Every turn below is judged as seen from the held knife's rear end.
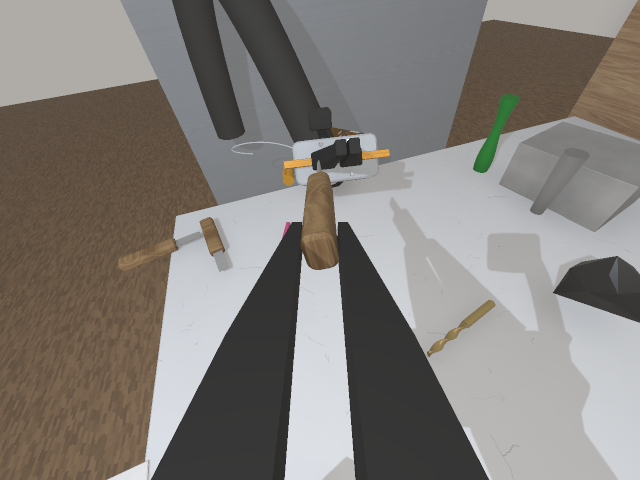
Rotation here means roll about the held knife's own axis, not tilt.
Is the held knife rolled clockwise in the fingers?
No
